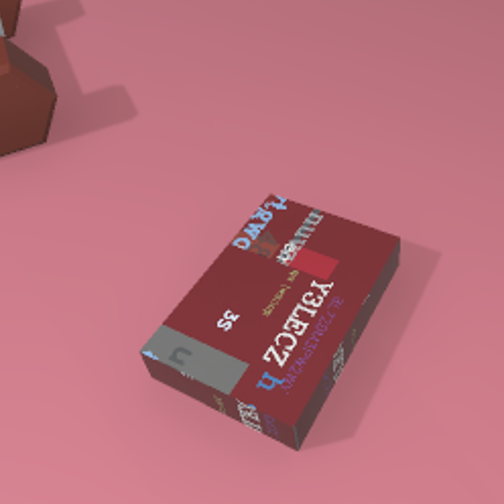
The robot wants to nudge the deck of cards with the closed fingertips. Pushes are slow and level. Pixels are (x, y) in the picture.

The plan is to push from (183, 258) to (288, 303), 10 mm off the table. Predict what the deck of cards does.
It slides along with almost no turn.
